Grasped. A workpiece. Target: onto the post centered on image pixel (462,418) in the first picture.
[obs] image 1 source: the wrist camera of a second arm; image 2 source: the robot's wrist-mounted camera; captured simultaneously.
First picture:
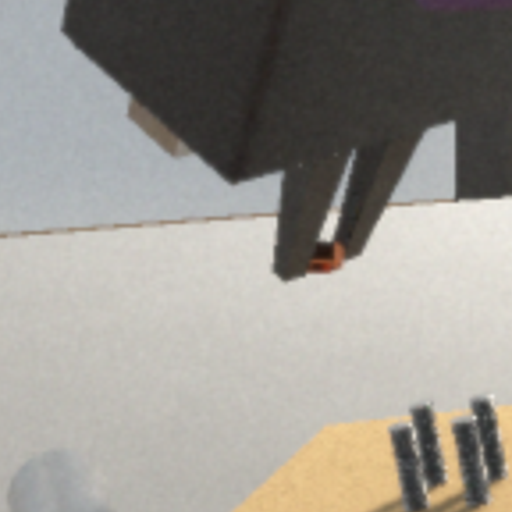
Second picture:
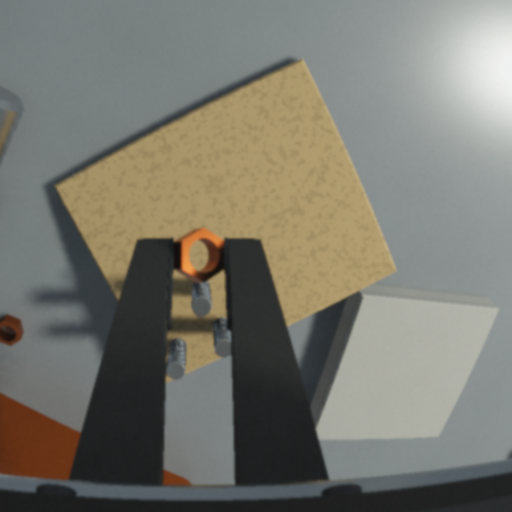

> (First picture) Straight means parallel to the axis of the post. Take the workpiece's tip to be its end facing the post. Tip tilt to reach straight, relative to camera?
27° away from the camera.

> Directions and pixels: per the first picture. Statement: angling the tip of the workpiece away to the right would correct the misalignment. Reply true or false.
true

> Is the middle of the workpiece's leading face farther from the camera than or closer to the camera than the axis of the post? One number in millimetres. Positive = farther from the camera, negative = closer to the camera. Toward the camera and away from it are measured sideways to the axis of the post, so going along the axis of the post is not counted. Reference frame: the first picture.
35

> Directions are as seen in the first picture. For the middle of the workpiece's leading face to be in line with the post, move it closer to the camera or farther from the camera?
closer

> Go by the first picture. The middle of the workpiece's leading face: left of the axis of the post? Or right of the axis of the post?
left
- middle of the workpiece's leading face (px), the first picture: (320, 267)
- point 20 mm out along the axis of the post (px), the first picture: (445, 329)
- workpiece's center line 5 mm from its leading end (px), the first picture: (320, 247)
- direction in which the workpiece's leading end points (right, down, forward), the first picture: [0.03, 0.95, -0.30]
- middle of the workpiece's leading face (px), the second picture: (193, 255)
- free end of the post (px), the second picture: (175, 371)
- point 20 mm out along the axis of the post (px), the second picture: (172, 404)
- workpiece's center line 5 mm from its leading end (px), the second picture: (204, 255)
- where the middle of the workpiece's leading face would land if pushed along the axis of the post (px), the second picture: (194, 228)
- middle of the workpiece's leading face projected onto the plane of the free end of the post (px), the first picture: (349, 402)
